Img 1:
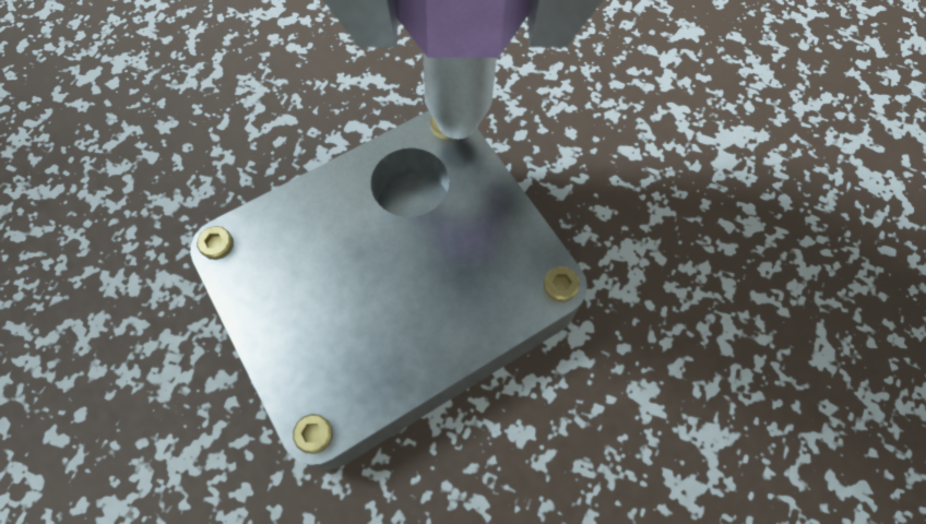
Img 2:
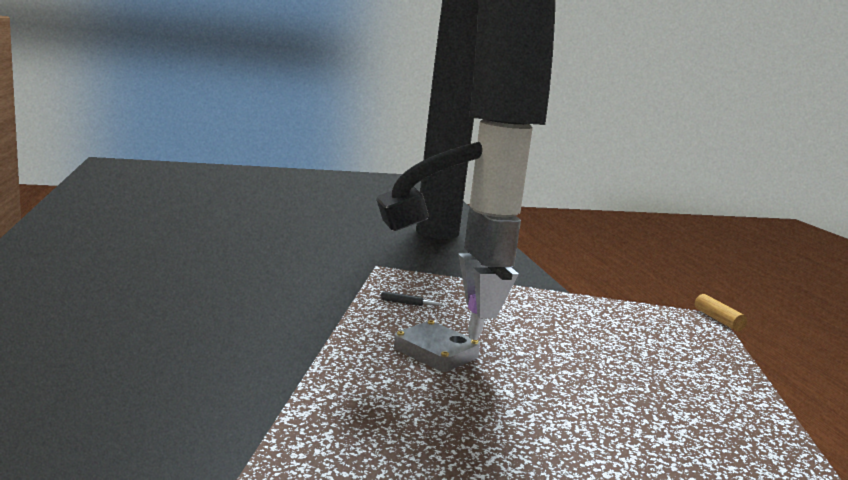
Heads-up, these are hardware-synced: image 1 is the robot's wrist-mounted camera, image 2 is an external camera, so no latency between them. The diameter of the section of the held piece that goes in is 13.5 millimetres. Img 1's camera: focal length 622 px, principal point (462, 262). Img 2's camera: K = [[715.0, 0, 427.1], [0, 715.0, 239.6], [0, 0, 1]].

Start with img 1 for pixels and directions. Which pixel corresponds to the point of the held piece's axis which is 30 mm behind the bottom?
(461, 6)
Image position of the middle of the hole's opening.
(409, 181)
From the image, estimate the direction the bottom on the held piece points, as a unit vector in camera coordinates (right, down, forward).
[-0.03, 0.45, 0.89]
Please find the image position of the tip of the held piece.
(457, 123)
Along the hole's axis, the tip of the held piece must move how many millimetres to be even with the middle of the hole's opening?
5.7 mm
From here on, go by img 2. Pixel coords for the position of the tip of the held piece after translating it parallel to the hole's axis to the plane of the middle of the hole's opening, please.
(472, 343)
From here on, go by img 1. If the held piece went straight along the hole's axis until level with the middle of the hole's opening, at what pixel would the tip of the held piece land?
(457, 138)
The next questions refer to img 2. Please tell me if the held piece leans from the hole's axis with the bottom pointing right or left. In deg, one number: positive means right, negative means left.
-5
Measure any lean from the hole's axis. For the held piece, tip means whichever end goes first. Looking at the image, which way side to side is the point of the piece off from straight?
Left
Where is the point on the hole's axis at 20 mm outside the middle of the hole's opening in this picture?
(460, 319)
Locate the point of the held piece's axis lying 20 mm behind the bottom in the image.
(477, 318)
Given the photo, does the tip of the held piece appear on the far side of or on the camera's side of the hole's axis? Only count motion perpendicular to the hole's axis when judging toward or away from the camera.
Camera's side
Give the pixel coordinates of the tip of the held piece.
(473, 338)
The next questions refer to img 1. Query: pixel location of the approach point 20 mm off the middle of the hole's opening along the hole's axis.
(401, 127)
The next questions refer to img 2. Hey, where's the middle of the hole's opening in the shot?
(458, 339)
